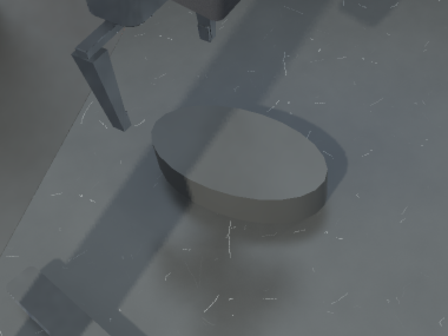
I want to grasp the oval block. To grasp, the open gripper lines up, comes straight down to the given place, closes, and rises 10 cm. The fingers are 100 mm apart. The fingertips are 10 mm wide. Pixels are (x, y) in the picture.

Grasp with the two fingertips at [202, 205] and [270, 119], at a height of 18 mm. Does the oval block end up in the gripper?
Yes.
